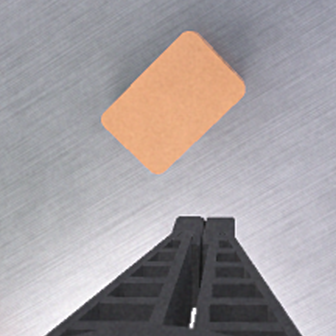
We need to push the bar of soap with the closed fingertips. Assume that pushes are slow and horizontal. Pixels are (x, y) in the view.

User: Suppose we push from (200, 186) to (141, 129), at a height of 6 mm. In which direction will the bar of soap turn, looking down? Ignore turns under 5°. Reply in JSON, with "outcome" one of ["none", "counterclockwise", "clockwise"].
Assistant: {"outcome": "clockwise"}
